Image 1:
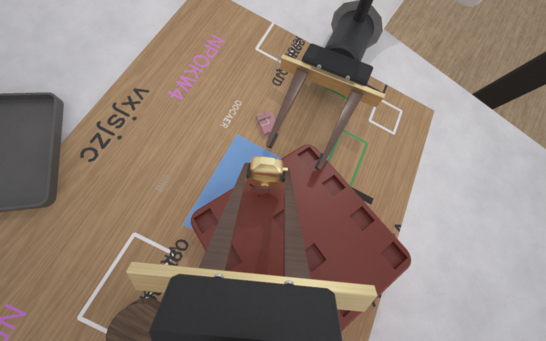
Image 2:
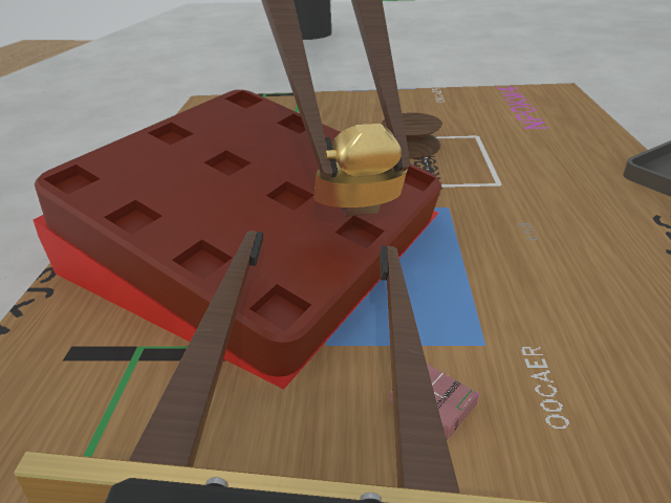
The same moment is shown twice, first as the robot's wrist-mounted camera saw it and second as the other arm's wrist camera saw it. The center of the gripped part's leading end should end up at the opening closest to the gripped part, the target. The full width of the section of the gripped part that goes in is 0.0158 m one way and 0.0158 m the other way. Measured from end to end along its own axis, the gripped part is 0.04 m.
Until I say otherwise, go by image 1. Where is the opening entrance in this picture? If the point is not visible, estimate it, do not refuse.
[261, 185]

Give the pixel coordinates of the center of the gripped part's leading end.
[265, 181]

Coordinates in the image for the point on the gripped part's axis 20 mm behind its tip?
[266, 172]

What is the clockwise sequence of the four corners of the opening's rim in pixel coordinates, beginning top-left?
[249, 183], [263, 175], [273, 188], [258, 197]

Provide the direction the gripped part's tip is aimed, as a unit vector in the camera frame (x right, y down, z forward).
[-0.08, 0.46, 0.89]

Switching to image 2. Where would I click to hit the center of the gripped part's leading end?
[356, 204]

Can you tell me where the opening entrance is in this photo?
[359, 231]

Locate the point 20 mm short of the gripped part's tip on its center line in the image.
[363, 169]

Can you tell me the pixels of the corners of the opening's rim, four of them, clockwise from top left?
[334, 232], [353, 215], [384, 230], [366, 249]

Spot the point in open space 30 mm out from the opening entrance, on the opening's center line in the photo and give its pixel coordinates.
[371, 180]

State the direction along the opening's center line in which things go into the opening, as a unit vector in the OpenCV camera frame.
[-0.14, 0.73, 0.66]

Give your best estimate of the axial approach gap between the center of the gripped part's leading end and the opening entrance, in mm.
15.7

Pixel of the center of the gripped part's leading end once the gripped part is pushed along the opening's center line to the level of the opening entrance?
[350, 230]

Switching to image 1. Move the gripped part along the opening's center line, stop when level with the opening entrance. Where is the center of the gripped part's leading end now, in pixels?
[265, 187]

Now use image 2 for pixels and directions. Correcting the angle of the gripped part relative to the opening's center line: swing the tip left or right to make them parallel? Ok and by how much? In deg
1° left

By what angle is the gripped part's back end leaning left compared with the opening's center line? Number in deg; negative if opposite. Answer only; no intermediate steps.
1

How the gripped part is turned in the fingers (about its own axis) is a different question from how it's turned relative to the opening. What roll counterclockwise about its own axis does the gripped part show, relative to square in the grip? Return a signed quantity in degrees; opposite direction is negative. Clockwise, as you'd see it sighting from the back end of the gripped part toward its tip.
0
